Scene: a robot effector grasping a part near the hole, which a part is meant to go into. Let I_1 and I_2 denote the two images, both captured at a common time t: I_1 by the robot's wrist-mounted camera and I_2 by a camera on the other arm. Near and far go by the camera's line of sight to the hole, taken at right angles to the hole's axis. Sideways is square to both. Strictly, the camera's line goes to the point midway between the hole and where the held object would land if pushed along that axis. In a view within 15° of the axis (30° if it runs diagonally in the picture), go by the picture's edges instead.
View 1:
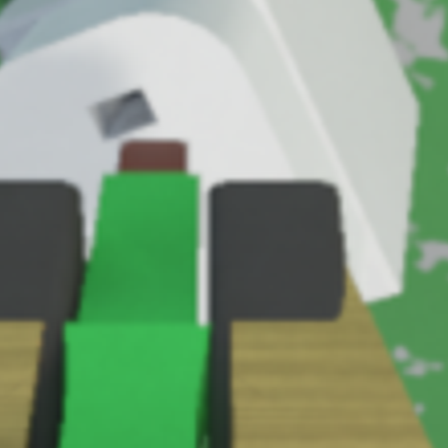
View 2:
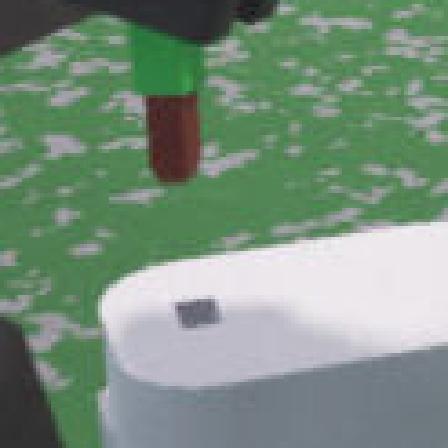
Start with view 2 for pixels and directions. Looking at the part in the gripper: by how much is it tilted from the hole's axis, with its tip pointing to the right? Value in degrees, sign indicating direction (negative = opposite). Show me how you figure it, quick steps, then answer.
Tip at (177, 180)
10 mm back along its center line: (171, 88)
If it were straight, that would be at (169, 93)
The difference has a component of 1.5 px to the right
At about 9.74 px/mm, that's 1.5 / 9.74 = 0.2 mm
Its back end leans asin(0.2 / 10) = 1° that way, so its tip points to the left
Final answer: -1
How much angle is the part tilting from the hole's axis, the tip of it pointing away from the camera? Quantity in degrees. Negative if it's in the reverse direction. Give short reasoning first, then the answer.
Tip at (177, 180)
10 mm back along its center line: (171, 88)
If it were straight, that would be at (169, 93)
The difference has a component of 6.1 px further from the camera
At about 3.07 px/mm, that's 6.1 / 3.07 = 2.0 mm
Its back end leans asin(2.0 / 10) = 12° that way, so its tip points nearer to the camera
Final answer: -12
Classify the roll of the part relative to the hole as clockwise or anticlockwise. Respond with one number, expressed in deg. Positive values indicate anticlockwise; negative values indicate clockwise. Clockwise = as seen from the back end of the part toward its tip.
-25
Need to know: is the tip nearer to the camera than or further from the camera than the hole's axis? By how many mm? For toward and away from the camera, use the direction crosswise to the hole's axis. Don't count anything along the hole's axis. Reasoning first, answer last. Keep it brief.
View 2: tip at (177, 180), hole at (198, 312)
View 1: tip at (155, 150), hole at (122, 114)
Let g be the gap along the axis, d the offset away from view 2's camera, and s the offset to the right in view 2
s ≈ -0.9 mm
In view 2 it looks 14.4 mm out along the axis: 0.9 g + 0.44 d = 14.4
In view 1 it looks 1.4 mm out along the axis: 0.5 g - 0.61 d + 0.61 s = 1.4
Solving: g = 12.5 mm, d = 7.1 mm
Final answer: 7.1 mm further
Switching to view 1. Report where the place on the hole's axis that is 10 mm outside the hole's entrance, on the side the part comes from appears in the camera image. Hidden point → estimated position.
(96, 160)
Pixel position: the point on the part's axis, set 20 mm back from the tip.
(146, 262)
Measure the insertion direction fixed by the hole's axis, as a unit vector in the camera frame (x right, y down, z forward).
[0.19, -0.39, 0.90]
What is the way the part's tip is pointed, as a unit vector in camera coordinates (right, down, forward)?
[0.00, -0.35, 0.94]
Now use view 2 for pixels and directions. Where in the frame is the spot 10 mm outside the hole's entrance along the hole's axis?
(191, 227)
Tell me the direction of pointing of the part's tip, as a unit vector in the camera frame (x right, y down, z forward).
[0.03, 0.99, 0.16]
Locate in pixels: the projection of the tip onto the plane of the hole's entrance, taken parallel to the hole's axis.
(187, 285)
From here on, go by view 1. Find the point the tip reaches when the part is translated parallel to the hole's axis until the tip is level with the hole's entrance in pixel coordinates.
(184, 93)
